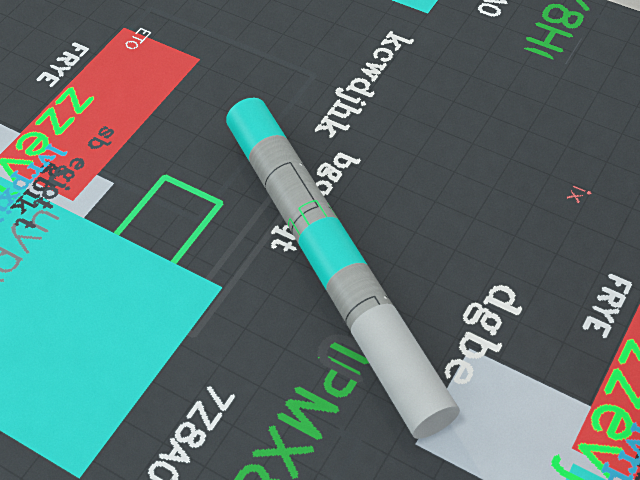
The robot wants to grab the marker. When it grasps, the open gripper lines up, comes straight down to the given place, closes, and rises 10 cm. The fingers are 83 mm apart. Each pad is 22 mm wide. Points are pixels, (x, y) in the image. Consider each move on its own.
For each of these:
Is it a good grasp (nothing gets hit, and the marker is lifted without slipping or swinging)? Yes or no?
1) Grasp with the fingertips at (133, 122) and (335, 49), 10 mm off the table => No
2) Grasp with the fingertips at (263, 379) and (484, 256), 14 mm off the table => No
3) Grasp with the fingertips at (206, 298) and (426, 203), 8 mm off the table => Yes
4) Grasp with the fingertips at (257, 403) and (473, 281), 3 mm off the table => Yes
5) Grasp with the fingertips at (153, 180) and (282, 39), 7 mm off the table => No
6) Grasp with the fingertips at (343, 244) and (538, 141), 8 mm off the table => No
